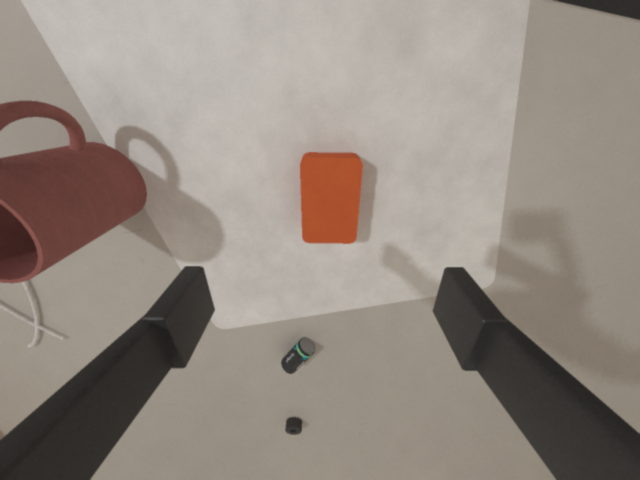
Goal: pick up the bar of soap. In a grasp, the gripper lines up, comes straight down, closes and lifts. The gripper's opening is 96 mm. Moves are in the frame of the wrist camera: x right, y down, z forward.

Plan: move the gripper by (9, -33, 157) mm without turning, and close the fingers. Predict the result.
It's held firmly, and lifts cleanly.

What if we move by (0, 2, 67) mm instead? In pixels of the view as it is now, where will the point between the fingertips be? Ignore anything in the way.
(321, 273)

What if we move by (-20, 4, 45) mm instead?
(289, 281)

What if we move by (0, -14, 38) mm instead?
(322, 251)

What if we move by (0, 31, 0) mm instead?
(323, 364)
